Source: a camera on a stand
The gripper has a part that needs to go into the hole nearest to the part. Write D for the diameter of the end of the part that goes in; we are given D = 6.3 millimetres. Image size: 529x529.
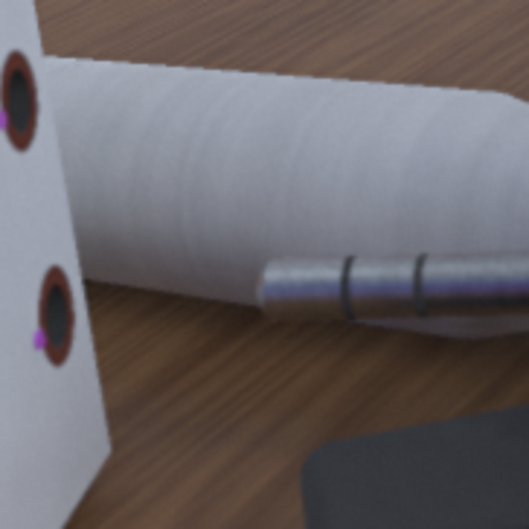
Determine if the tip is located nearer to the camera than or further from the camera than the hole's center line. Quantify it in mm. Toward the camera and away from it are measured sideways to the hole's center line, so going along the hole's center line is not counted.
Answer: Nearer, 0.4 mm
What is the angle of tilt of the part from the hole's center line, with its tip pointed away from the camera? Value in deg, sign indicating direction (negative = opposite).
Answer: 4.8
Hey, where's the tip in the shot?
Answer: (265, 290)
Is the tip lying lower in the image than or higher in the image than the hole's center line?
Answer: Higher
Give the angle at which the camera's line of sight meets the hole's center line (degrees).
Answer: 69.4°
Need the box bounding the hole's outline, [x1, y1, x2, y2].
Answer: [44, 283, 68, 348]
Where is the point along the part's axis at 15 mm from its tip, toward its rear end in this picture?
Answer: (407, 286)
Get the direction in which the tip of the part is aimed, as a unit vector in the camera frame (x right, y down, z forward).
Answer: [-0.98, 0.07, 0.20]
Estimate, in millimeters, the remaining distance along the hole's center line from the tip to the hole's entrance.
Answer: 22.2 mm
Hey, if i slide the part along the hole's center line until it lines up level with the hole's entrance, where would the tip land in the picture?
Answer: (54, 306)
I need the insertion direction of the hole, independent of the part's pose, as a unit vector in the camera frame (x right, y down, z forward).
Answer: [-0.99, 0.10, 0.11]
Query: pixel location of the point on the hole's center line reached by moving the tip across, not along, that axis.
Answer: (266, 299)
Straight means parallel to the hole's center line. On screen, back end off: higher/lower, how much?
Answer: Lower, 2.6°
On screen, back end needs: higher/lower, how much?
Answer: Higher, 2.6°
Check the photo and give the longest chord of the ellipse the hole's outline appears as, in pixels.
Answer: 65 px
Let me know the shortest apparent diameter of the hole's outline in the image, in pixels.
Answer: 23 px
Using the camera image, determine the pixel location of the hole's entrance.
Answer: (56, 315)
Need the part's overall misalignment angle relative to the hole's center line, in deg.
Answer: 5.4°
